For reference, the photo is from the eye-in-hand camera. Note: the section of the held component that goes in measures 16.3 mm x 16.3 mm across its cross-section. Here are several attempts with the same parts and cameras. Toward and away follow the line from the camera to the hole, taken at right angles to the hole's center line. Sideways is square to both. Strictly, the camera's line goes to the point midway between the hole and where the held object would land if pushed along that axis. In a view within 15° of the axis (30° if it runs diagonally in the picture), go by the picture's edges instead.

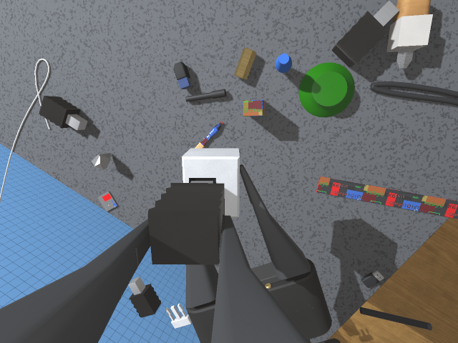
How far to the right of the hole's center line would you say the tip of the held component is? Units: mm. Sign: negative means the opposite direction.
0.0
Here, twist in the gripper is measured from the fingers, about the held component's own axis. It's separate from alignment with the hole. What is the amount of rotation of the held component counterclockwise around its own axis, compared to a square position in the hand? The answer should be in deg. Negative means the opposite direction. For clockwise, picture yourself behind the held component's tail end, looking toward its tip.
0
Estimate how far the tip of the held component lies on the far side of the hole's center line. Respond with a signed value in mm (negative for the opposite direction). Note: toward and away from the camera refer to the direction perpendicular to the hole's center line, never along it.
0.0
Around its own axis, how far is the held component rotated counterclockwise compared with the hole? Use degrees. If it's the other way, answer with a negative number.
0
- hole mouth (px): [202, 190]
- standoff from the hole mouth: 0.3 mm

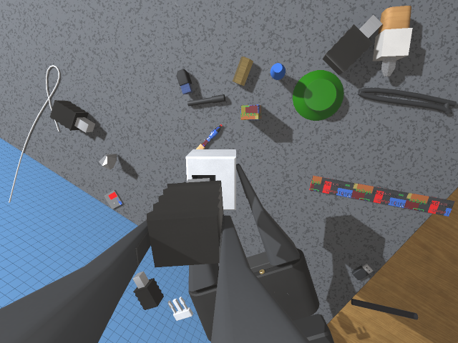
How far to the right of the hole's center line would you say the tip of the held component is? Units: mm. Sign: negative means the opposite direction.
-2.4
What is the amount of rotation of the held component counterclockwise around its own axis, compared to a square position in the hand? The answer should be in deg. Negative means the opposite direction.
3
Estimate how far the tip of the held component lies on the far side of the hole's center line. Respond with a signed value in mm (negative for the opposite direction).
-6.3
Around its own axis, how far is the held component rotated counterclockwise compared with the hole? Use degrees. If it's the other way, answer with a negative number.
3
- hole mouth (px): [204, 186]
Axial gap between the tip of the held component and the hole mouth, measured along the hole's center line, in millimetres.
Hard to tell at this size: probably 13 to 35 mm. A closer look would settle it.

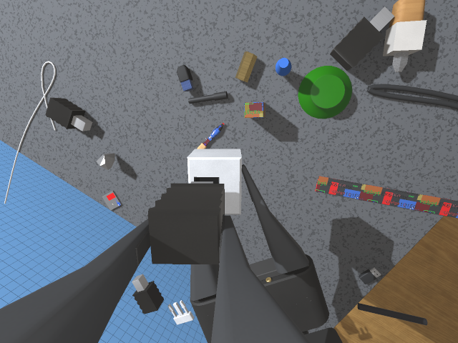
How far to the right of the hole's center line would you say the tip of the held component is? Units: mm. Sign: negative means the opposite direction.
-2.4
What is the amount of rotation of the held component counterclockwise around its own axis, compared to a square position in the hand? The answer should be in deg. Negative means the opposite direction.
0
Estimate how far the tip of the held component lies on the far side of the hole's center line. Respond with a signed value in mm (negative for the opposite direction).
-1.2
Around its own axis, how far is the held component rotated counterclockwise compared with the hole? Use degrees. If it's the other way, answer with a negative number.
0
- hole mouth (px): [206, 189]
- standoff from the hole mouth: 10.7 mm

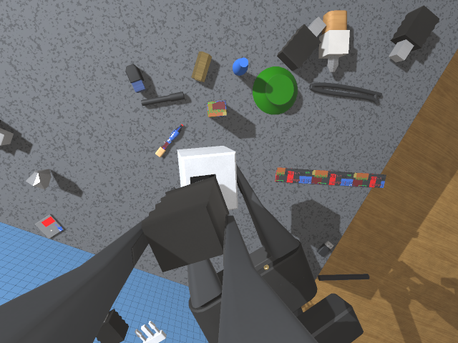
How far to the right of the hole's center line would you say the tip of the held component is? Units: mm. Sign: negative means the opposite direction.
-2.1
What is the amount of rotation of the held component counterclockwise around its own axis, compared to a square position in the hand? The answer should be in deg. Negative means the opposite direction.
19
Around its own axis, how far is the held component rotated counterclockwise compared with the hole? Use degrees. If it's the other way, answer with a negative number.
16
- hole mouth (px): [204, 187]
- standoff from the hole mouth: 5.4 mm

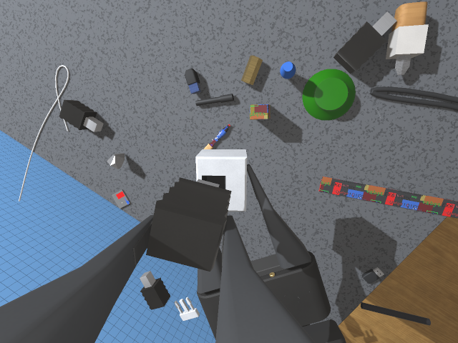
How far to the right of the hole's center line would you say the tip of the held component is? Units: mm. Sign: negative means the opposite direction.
-4.4
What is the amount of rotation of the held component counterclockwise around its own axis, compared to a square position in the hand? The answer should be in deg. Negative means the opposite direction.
-14
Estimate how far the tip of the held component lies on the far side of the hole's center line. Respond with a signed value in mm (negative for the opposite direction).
-2.6
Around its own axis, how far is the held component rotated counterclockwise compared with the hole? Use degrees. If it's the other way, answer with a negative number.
-14
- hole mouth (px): [213, 187]
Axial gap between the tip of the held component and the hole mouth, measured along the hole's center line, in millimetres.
Hard to tell at this size: probably 10 to 31 mm. A closer look would settle it.

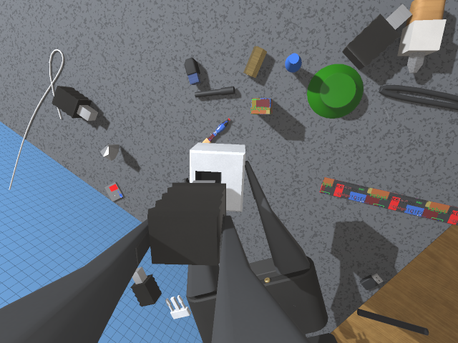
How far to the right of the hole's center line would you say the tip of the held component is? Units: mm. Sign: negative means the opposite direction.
-0.4
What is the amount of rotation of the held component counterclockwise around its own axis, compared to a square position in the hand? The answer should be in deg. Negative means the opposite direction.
0
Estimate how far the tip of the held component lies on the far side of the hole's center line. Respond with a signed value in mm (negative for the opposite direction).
3.1
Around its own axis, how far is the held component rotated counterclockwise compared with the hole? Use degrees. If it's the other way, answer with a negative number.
2
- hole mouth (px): [208, 184]
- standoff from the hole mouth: 6.9 mm

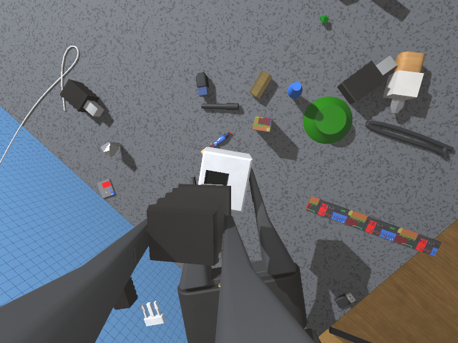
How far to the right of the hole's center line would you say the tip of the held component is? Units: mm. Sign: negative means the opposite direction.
-0.5
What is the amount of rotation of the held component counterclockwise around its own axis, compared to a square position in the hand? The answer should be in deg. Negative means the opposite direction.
0
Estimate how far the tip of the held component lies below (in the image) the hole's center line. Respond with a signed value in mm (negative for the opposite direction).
2.0
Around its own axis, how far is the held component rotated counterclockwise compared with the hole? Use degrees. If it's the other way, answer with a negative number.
10
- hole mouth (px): [215, 183]
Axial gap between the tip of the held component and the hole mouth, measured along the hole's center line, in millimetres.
Hard to tell from nearly end-on: probably 15 to 37 mm. A look from the side would help.

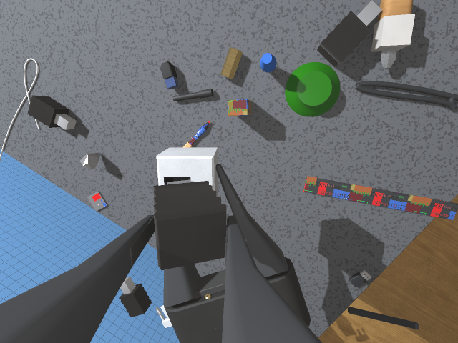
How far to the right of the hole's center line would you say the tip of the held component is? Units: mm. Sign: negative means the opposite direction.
1.8
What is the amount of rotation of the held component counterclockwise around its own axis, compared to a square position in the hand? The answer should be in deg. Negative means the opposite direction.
0
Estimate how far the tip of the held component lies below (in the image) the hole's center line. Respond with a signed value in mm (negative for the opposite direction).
-0.3
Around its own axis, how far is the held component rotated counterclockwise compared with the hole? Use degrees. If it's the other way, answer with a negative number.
0
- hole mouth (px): [177, 189]
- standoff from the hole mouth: 3.1 mm
